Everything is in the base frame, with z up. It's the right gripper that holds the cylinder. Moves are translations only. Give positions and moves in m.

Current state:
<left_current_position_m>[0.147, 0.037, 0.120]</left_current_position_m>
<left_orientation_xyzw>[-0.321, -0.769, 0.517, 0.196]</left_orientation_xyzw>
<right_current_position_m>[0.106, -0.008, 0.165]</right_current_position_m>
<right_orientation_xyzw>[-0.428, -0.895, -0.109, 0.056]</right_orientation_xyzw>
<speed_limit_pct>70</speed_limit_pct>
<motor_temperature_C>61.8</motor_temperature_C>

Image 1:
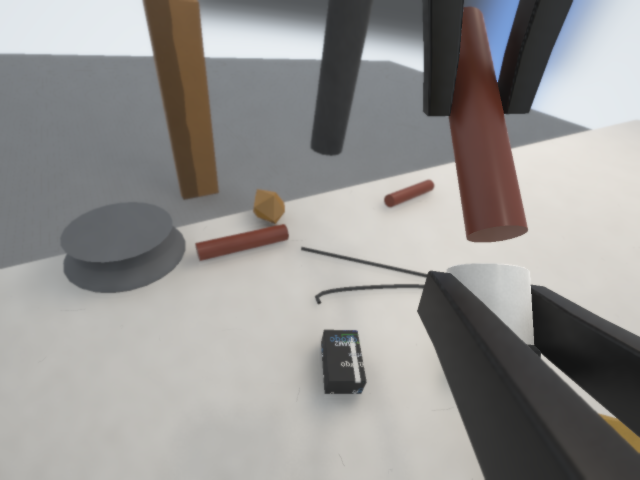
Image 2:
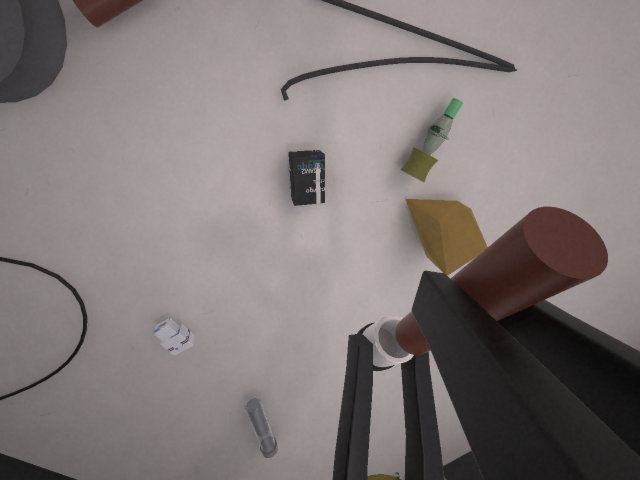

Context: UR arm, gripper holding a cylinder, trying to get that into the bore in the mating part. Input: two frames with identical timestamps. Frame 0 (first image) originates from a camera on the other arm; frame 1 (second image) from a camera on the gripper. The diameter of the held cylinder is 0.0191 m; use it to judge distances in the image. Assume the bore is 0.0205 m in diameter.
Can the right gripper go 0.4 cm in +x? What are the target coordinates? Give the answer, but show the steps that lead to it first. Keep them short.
Now at [0.106, -0.008, 0.165]
Move by [0.004, 0.000, 0.000]
x: 0.106 + 0.004 = 0.110
y: -0.008 + 0.000 = -0.008
z: 0.165 + 0.000 = 0.165
=> [0.110, -0.008, 0.165]
